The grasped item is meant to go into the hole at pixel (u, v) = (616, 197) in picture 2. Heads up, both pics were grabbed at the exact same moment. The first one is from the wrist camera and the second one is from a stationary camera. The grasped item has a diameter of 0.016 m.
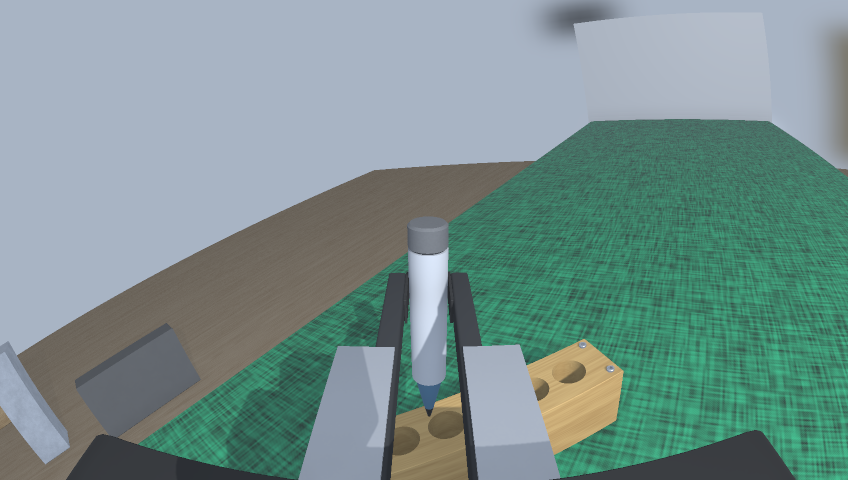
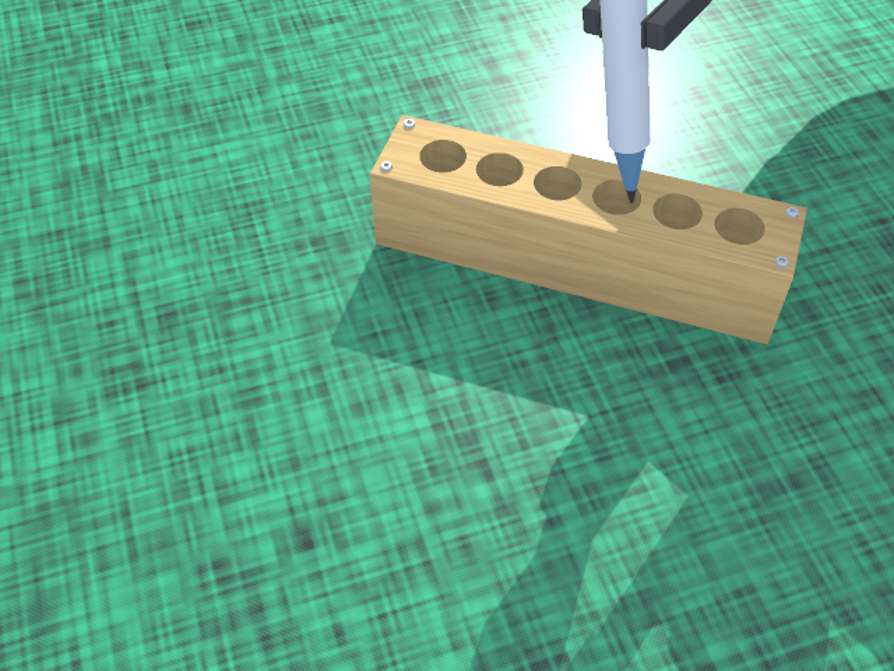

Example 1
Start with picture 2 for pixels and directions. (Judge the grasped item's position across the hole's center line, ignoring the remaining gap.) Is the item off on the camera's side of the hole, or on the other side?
the camera's side

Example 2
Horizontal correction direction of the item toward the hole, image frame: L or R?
L

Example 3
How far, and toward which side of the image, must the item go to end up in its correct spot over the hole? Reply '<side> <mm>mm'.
left 6mm

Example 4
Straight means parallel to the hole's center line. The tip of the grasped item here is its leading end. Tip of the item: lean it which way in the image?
Left

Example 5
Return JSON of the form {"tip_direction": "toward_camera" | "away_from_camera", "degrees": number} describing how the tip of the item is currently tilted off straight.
{"tip_direction": "toward_camera", "degrees": 5}

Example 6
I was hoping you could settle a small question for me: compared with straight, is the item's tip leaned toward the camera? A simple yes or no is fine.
Yes
